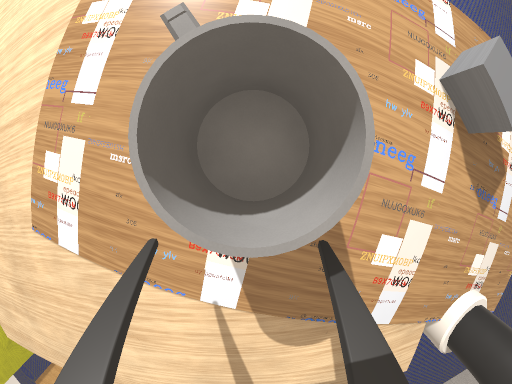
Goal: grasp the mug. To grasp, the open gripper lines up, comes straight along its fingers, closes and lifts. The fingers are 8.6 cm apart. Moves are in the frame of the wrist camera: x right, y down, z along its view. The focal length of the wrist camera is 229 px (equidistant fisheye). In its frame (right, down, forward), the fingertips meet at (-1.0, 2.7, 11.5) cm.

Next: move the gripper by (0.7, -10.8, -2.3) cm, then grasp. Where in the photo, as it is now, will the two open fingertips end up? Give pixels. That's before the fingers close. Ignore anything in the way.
(165, 34) and (333, 32)

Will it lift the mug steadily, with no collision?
Yes

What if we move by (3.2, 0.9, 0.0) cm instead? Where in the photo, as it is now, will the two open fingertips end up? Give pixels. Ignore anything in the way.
(214, 259) and (370, 254)

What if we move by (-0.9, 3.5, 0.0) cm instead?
(149, 297) and (298, 304)

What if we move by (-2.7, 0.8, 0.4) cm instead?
(122, 250) and (265, 257)

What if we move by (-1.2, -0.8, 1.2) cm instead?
(148, 222) and (293, 224)
